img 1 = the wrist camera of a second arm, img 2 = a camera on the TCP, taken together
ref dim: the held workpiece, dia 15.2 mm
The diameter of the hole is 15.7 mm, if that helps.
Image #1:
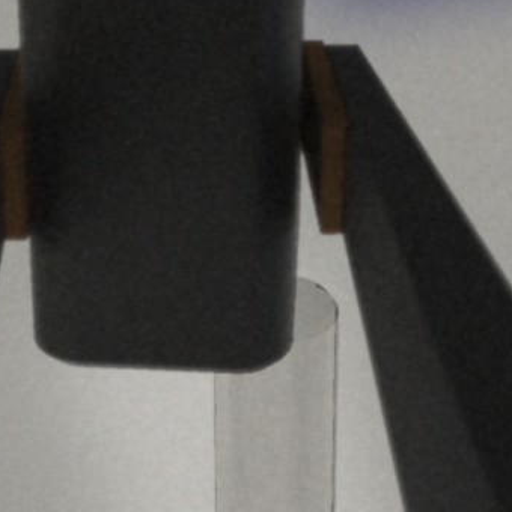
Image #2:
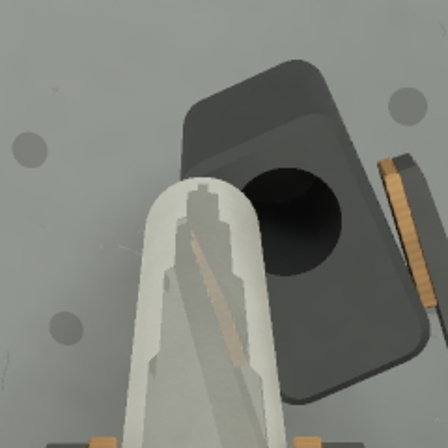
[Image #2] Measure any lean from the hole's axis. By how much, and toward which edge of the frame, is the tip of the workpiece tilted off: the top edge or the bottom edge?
2° toward the top edge
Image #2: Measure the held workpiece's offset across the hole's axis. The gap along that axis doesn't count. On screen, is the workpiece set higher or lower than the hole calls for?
higher
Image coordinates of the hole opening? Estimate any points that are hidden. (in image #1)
[186, 239]
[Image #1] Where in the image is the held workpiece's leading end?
[275, 301]
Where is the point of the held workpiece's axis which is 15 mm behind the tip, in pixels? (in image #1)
[275, 410]
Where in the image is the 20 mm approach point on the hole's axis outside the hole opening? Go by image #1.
[188, 391]
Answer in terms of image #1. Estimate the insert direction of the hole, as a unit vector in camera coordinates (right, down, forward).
[0.00, -0.95, -0.31]
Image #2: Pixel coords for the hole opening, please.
[286, 222]
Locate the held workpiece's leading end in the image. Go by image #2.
[202, 230]
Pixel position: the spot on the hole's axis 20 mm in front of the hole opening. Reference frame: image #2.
[293, 259]
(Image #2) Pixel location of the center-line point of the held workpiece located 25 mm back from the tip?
[203, 288]
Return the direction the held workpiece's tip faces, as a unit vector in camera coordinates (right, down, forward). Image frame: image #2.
[-0.03, -0.34, 0.94]
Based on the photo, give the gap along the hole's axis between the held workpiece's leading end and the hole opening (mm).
11.5
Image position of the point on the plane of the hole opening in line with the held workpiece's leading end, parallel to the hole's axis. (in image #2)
[202, 210]
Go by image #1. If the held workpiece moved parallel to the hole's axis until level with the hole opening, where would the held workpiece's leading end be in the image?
[277, 215]
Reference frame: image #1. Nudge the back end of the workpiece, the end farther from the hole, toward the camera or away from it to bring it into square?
Away from it
